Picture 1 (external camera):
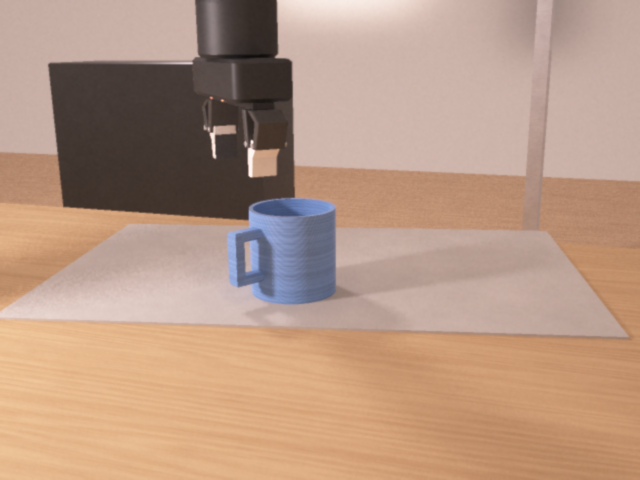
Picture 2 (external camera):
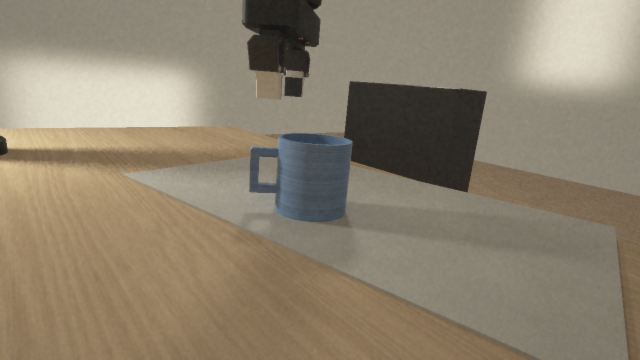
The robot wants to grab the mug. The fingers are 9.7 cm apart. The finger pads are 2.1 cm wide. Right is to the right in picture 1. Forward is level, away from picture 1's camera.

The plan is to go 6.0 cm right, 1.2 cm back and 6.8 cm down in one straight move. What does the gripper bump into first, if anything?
The mug
